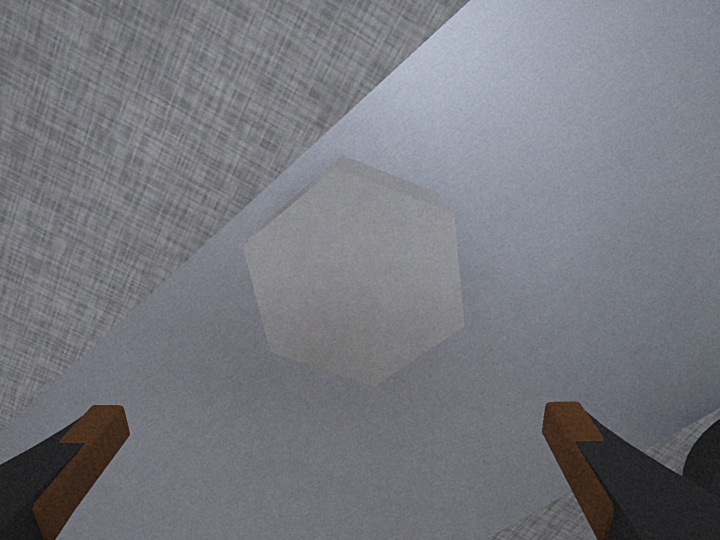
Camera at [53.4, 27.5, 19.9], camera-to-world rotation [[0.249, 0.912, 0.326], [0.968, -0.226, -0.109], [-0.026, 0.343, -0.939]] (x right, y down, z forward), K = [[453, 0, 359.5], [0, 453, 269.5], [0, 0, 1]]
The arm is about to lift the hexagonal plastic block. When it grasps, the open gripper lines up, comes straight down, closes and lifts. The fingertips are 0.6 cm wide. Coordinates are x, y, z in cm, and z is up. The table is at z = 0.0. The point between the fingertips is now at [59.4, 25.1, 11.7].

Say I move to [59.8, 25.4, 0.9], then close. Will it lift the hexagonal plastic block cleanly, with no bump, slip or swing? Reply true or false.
true
